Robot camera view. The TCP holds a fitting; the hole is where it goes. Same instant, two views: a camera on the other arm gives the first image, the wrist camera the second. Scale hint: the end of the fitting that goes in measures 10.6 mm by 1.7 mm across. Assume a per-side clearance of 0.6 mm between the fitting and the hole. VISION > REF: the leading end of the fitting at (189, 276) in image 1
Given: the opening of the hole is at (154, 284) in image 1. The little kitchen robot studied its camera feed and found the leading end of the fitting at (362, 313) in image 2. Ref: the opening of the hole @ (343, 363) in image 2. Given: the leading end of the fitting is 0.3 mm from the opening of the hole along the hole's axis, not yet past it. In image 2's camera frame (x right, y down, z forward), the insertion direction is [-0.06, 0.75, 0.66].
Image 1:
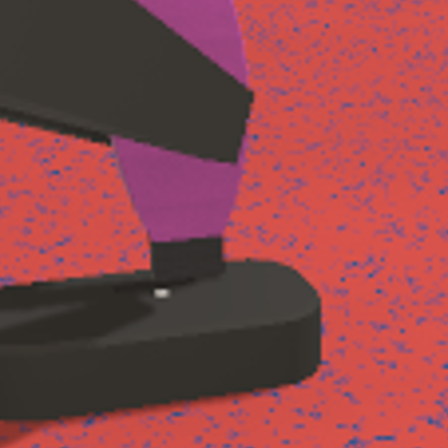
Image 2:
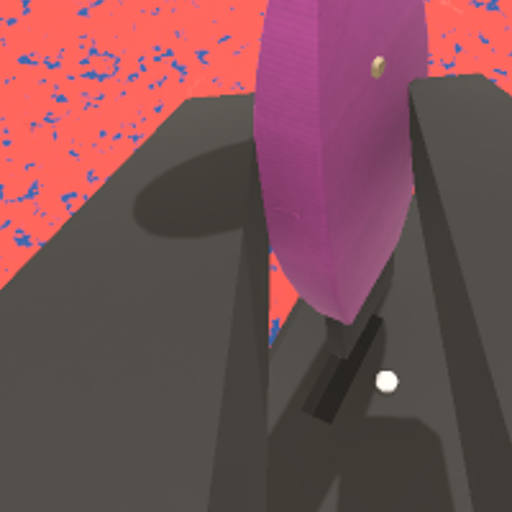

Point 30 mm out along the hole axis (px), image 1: (146, 80)
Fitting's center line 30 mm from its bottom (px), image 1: (174, 69)
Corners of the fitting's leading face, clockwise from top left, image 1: (154, 279), (221, 271), (224, 274), (156, 282)
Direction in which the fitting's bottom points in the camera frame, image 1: [0.04, 0.96, 0.28]
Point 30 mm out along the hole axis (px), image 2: (369, 158)
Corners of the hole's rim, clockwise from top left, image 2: (355, 306), (383, 319), (330, 424), (300, 410)
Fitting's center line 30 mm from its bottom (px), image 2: (345, 94)
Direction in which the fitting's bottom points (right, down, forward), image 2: [0.06, 0.78, 0.62]
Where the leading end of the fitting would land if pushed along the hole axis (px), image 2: (362, 315)
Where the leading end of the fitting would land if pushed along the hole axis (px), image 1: (189, 278)
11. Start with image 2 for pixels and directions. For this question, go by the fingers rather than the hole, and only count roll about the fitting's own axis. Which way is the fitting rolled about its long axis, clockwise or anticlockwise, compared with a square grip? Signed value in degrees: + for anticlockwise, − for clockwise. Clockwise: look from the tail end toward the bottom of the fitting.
-31
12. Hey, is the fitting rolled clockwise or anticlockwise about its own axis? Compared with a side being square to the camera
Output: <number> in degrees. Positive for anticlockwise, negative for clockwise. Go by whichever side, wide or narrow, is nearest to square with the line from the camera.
-30
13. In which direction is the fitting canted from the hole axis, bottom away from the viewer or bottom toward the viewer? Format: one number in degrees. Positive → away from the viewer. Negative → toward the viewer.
-2
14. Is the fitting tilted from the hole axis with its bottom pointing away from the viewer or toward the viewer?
Toward
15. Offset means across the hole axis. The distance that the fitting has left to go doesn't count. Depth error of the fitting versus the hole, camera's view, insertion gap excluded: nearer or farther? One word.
farther
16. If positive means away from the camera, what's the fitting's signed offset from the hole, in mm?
+5 mm
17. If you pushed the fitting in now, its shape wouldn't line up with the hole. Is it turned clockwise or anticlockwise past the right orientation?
It's turned clockwise past it.
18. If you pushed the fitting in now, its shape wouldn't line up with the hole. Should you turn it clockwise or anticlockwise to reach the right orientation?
Turn it anticlockwise.
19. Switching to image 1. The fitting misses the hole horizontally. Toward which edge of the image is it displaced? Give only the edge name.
right
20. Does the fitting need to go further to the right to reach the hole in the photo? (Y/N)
N
